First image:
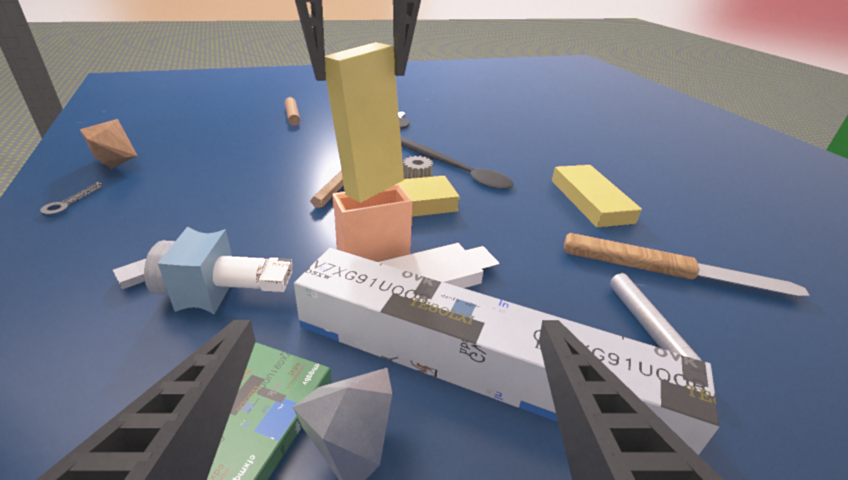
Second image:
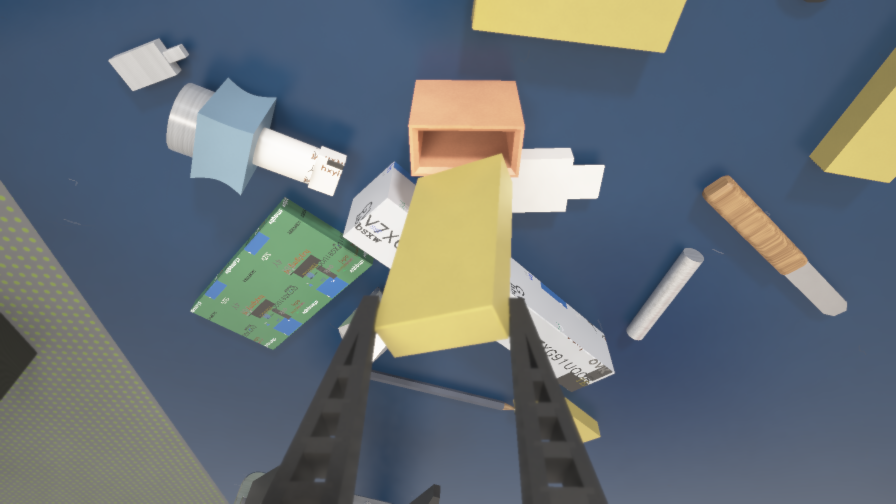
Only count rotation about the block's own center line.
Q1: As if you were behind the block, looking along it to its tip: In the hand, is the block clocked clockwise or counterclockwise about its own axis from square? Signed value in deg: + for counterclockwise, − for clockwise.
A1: 23
